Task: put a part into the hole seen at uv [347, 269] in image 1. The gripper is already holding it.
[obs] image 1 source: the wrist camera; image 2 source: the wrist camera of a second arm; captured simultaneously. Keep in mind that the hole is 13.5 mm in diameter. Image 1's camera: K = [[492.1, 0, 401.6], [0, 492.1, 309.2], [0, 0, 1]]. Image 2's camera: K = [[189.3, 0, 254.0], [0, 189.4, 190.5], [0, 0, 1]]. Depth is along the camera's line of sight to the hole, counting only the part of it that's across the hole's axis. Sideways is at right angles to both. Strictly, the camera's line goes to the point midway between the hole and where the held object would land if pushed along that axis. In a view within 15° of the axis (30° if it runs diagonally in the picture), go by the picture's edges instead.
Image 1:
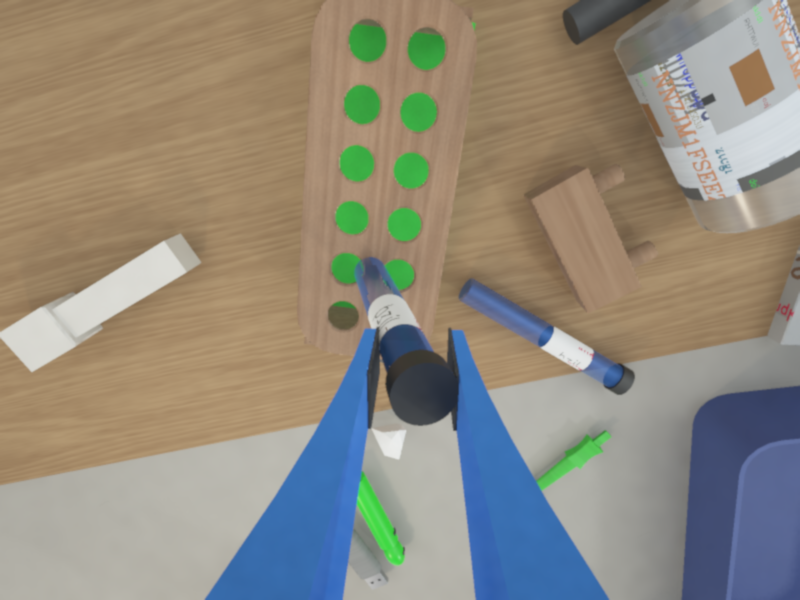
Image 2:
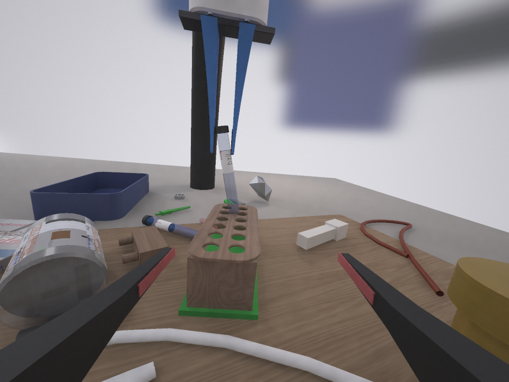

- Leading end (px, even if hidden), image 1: [369, 271]
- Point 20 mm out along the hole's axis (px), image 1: [339, 284]
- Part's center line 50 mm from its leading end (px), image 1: [388, 314]
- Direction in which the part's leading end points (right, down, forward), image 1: [-0.18, -0.34, 0.92]
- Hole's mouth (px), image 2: [242, 213]
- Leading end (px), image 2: [234, 212]
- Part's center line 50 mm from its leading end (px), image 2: [228, 172]
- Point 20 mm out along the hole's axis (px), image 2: [243, 198]
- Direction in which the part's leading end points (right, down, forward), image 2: [0.12, 0.96, 0.25]
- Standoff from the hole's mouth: 1 mm
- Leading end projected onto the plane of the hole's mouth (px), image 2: [234, 213]
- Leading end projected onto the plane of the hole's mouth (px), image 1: [370, 270]
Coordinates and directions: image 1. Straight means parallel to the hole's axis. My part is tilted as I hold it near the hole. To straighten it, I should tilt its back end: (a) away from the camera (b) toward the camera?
a
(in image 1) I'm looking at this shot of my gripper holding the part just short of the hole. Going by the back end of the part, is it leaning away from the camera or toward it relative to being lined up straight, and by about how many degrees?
Toward the camera, 5°
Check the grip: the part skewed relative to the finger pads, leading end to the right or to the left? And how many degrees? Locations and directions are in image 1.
Left, 12°
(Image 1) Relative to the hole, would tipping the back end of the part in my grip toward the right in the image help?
No
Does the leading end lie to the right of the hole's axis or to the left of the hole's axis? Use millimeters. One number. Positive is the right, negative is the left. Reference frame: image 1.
9
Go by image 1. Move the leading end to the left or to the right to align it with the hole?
Left
